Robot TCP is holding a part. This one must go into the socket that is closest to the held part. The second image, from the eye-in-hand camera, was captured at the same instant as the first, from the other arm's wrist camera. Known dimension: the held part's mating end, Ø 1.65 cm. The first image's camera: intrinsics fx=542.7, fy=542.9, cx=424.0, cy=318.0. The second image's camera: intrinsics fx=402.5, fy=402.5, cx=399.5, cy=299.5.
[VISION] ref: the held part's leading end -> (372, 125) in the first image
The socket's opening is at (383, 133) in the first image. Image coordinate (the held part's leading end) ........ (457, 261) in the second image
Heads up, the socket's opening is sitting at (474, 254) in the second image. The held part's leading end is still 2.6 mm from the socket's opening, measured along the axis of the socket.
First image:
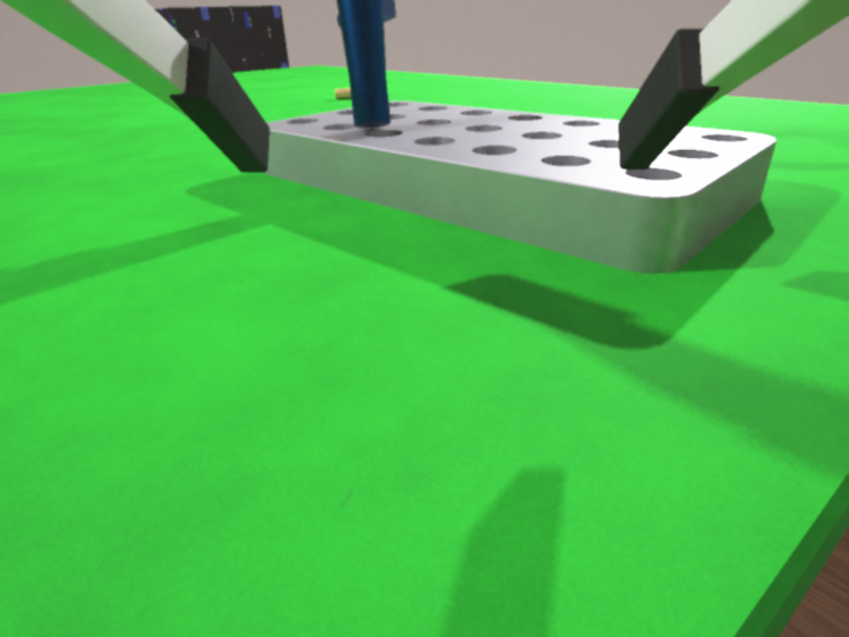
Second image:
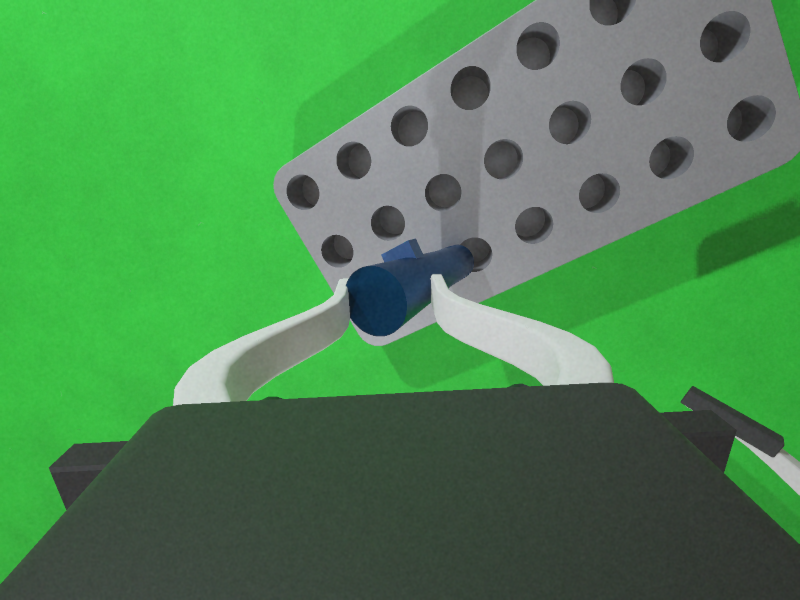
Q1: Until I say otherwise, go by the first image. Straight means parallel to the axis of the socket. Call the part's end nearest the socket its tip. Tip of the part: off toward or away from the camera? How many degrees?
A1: Toward, 18°

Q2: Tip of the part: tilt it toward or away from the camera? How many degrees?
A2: Away, 18°

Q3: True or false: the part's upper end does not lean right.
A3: true

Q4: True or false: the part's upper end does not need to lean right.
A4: false

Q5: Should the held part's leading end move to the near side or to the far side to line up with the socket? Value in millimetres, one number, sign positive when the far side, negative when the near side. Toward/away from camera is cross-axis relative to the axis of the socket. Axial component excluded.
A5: -6.7

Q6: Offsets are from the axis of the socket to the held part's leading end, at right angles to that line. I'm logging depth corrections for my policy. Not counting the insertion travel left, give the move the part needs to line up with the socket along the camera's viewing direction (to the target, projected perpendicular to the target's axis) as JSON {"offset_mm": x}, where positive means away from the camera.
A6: {"offset_mm": -6.7}
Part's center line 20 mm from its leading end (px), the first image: (367, 76)
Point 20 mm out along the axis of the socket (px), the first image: (380, 83)
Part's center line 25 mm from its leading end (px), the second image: (438, 271)
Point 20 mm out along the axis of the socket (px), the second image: (475, 264)
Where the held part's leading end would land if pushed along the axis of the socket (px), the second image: (457, 260)
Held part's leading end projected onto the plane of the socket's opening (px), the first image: (373, 131)

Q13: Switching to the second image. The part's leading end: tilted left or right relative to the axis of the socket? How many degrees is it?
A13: Right, 18°

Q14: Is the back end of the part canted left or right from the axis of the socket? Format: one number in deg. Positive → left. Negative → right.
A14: 18
